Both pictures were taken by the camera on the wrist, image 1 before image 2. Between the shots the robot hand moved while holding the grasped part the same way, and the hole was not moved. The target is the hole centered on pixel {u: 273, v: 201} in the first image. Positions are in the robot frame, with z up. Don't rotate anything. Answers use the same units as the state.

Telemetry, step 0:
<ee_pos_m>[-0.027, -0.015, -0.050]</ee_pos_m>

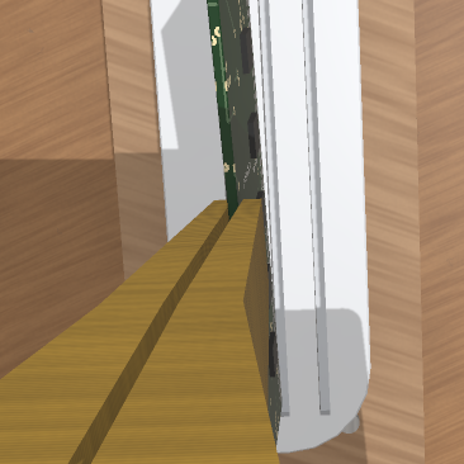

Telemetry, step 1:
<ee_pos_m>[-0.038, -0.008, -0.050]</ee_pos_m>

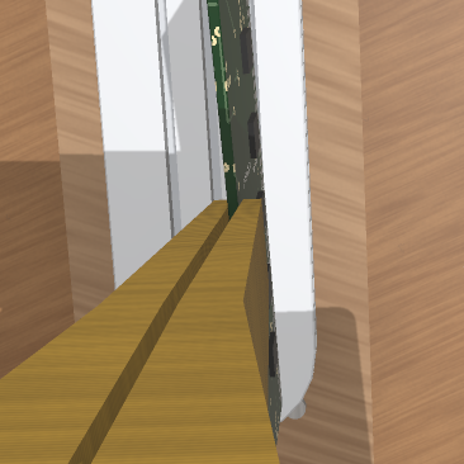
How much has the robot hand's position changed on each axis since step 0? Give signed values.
[-0.011, 0.007, 0.000]

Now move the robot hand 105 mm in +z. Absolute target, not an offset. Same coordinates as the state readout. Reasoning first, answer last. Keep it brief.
Now at [-0.038, -0.008, -0.050]
Move by [0.000, 0.000, 0.105]
x: -0.038 + 0.000 = -0.038
y: -0.008 + 0.000 = -0.008
z: -0.050 + 0.105 = 0.055
Final answer: [-0.038, -0.008, 0.055]
